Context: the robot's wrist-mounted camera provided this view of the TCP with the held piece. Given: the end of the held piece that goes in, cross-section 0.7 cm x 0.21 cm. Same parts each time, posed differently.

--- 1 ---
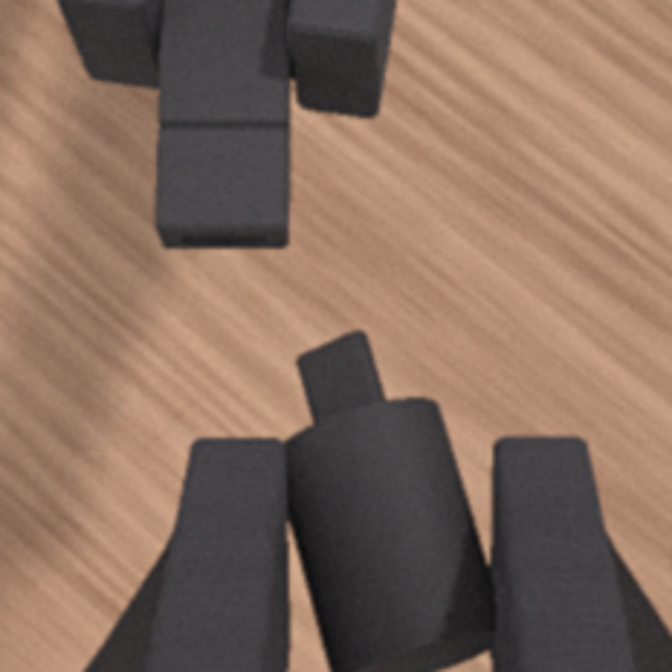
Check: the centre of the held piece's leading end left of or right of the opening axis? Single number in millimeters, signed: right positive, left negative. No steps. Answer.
9.4

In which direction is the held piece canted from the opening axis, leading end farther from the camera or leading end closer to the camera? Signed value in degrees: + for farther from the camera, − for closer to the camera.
7.9

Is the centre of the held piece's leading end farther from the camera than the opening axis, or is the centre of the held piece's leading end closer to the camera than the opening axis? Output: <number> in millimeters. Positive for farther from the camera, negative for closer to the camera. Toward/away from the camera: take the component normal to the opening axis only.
-1.0
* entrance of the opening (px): (223, 240)

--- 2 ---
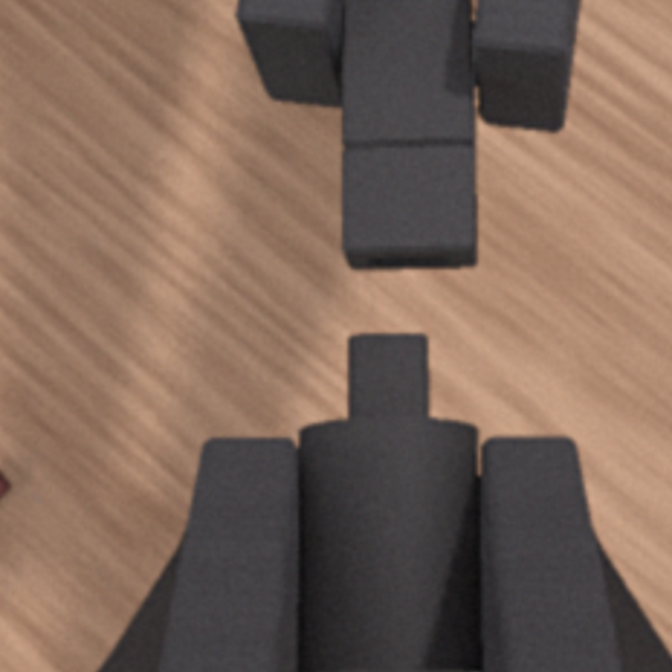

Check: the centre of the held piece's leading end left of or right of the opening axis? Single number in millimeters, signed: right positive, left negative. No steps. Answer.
-2.0

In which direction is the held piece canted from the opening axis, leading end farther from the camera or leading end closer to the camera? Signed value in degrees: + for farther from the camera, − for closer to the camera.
0.0

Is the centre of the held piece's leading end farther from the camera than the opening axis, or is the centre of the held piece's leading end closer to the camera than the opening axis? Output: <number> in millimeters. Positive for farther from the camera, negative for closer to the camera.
0.0
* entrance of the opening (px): (410, 260)

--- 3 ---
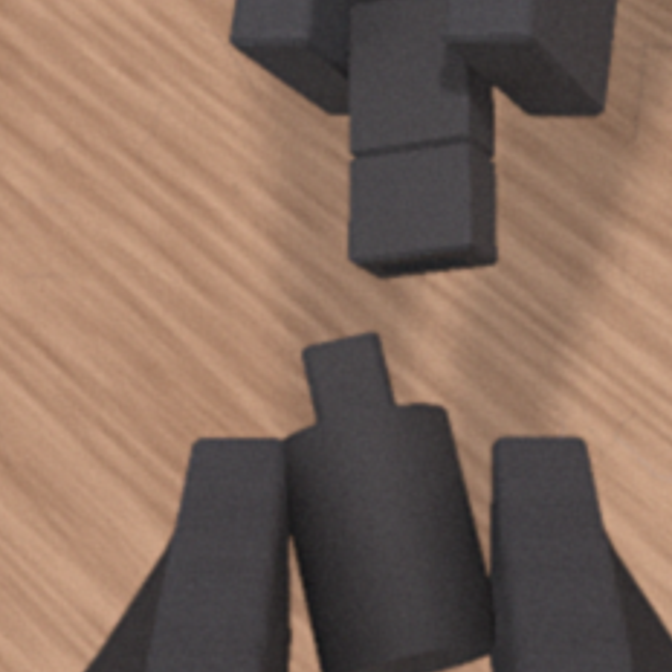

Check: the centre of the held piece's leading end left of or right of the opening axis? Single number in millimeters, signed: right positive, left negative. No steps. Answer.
-7.2

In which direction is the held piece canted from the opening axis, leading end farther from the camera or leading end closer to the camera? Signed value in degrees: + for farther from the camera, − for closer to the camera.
4.9

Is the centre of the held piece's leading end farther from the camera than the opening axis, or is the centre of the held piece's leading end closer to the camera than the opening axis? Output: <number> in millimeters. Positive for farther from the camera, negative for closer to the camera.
2.8
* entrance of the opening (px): (423, 265)

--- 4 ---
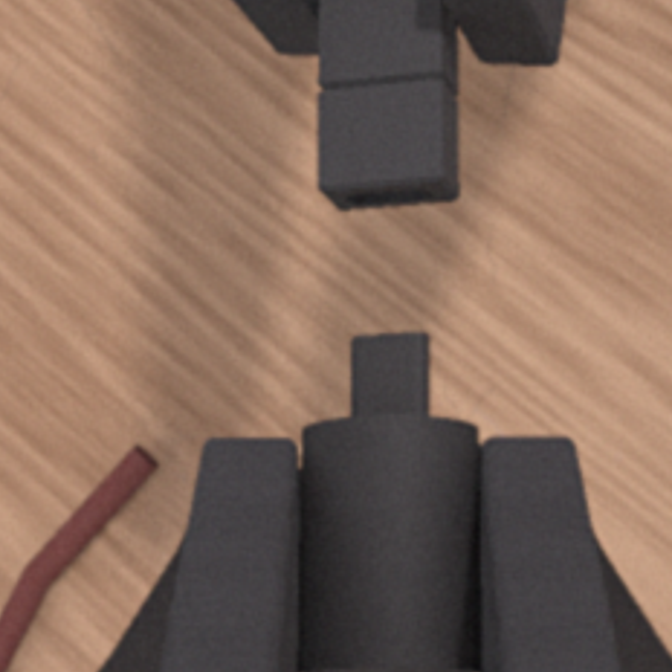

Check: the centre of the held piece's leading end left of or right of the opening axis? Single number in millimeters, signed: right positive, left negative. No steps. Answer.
0.1

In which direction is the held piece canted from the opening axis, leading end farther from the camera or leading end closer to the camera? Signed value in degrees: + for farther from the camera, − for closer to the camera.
0.0

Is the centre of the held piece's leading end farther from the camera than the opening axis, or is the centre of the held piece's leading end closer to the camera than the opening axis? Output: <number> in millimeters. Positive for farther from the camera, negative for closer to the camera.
0.0
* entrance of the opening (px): (388, 196)

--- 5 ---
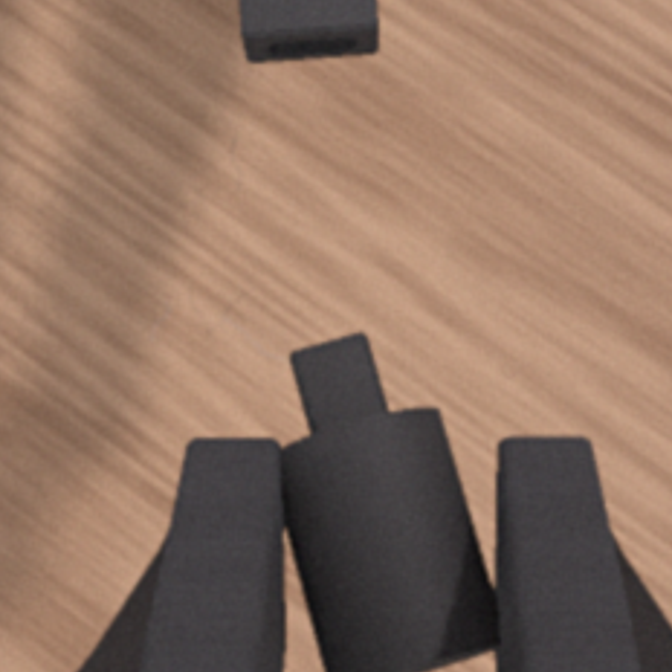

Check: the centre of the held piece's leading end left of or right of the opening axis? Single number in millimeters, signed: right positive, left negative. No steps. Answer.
-0.5

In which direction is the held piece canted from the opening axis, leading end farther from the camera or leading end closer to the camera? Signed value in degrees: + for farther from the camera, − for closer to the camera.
-0.1

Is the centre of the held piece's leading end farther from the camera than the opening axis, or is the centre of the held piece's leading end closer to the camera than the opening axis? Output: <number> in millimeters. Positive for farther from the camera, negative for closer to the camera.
9.4
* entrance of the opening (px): (311, 46)

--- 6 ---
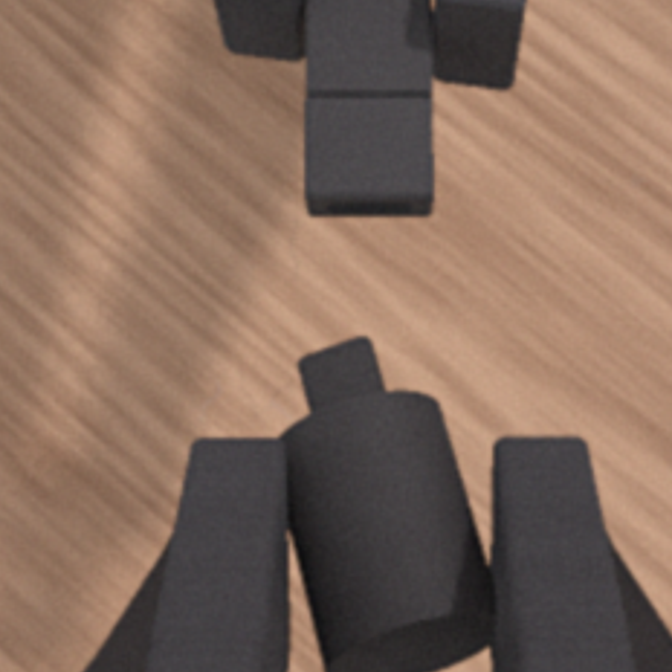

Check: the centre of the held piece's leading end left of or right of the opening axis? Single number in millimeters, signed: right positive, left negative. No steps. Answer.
-3.1

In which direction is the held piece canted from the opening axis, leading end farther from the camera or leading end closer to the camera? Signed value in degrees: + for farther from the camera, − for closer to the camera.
16.0

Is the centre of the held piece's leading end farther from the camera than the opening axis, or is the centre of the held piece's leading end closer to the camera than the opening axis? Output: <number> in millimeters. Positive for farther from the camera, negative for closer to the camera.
0.6
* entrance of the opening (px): (369, 208)

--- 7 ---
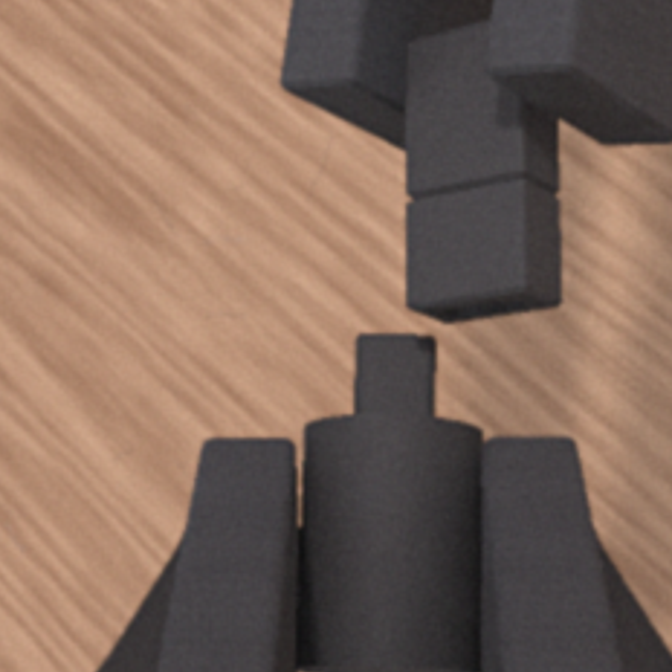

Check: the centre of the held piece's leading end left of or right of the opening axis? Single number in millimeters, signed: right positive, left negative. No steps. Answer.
-7.3

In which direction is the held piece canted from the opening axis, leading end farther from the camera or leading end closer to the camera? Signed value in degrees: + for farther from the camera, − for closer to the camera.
1.2

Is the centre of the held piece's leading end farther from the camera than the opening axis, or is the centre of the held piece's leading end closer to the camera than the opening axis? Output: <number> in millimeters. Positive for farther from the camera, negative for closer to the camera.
8.2
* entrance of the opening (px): (483, 309)

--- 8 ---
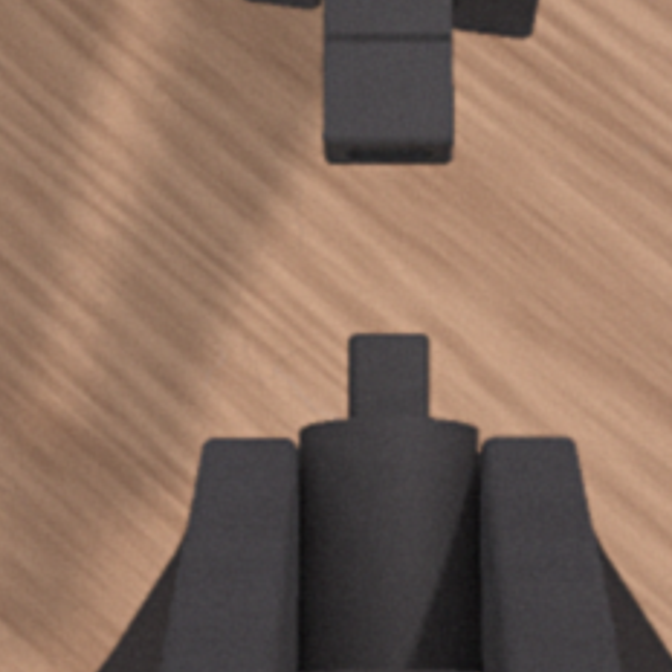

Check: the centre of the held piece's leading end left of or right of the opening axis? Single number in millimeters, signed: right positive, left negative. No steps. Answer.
0.0

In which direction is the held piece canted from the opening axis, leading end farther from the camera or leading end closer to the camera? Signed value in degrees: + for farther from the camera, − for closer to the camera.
0.0

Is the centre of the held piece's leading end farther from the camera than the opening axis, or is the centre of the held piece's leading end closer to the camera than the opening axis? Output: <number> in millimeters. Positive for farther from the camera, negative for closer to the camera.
0.0
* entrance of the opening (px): (388, 154)
